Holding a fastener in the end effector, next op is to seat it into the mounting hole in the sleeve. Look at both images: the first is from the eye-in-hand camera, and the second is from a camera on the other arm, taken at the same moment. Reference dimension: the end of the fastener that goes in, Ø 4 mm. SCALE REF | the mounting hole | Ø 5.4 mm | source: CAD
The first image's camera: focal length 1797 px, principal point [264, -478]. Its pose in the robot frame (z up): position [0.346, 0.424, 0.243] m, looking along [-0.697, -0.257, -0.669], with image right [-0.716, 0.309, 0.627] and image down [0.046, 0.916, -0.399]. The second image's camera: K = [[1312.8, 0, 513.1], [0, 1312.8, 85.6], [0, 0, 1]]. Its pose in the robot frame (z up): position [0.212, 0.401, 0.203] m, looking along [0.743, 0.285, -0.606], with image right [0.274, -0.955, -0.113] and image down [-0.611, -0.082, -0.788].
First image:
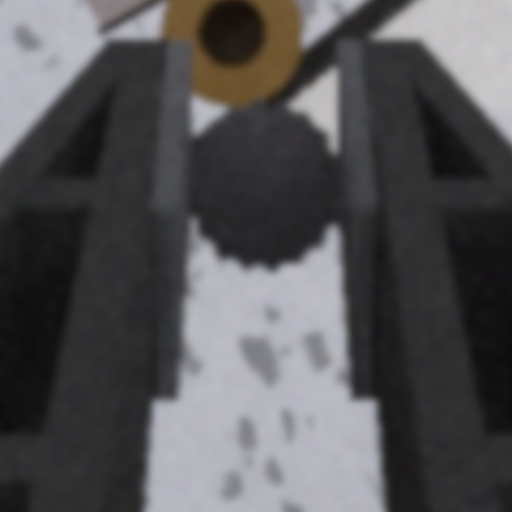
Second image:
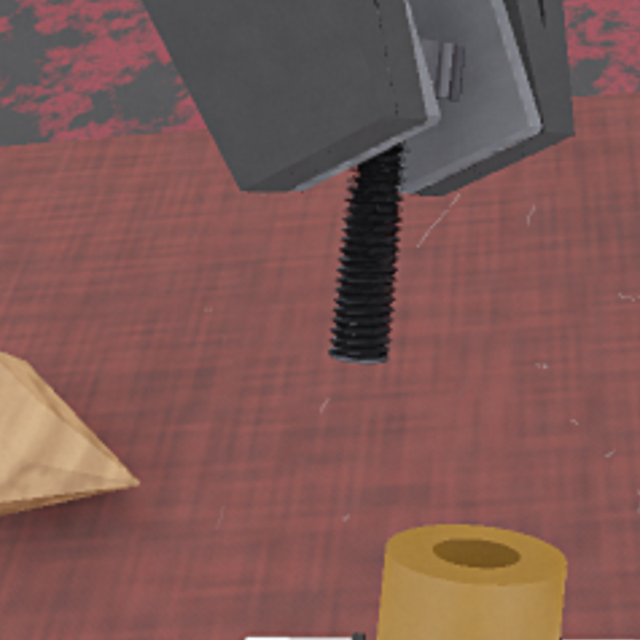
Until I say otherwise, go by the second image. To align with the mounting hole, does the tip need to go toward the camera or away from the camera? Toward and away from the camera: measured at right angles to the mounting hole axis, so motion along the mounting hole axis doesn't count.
Toward

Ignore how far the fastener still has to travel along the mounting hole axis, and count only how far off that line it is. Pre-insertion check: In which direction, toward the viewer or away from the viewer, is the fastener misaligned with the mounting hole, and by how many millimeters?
Away from the viewer, 3 mm

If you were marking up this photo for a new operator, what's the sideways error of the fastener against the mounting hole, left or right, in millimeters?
Left, 8 mm

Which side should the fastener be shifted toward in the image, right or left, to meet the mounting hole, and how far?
Right, 8 mm
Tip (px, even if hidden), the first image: [264, 161]
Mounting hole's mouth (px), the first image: [232, 31]
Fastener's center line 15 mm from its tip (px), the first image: [264, 178]
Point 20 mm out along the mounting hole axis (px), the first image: [226, 32]
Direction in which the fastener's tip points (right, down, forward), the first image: [0.00, 0.27, 0.96]
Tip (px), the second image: [358, 358]
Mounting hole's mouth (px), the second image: [476, 553]
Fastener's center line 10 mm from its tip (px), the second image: [374, 201]
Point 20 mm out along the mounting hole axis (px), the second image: [507, 225]
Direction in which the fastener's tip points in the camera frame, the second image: [-0.10, 0.99, -0.03]
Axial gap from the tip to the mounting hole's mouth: 11 mm
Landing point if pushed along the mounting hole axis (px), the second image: [341, 525]
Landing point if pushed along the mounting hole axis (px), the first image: [264, 151]
